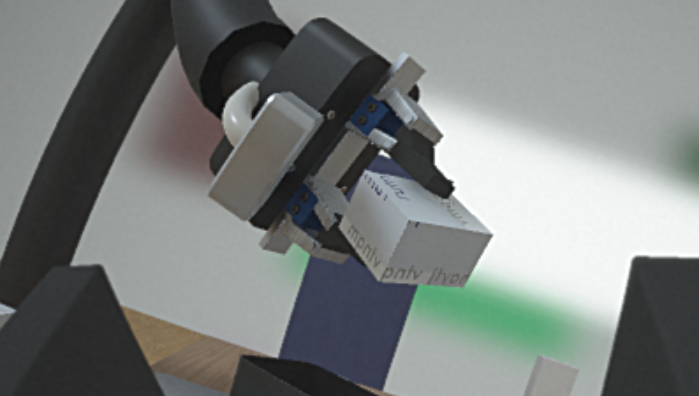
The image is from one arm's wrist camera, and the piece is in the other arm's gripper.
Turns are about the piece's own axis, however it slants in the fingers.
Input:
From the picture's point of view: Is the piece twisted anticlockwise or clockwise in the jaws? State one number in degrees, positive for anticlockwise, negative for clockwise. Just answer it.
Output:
16

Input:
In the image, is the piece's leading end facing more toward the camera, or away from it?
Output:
toward
